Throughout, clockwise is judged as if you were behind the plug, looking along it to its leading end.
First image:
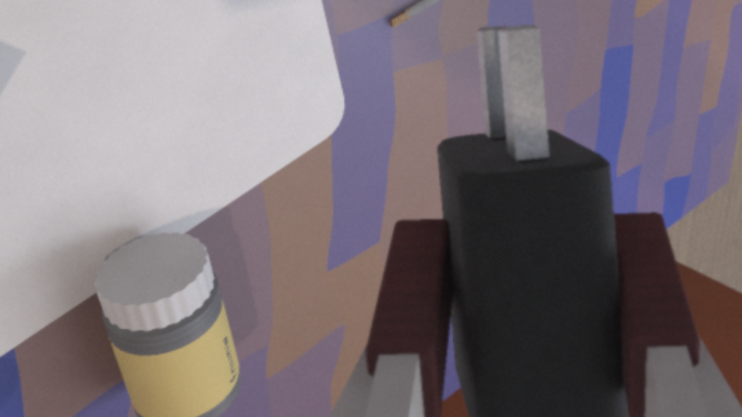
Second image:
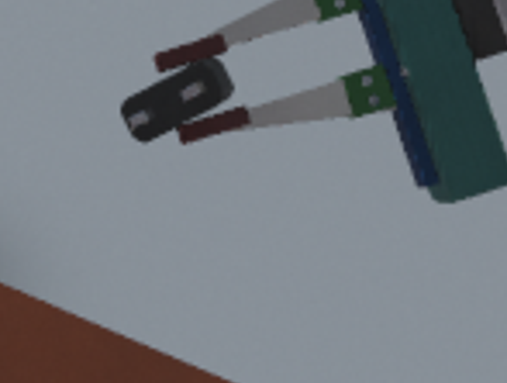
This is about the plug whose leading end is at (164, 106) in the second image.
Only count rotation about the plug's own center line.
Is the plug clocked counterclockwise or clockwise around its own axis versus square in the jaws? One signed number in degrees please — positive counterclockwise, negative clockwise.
-10.0
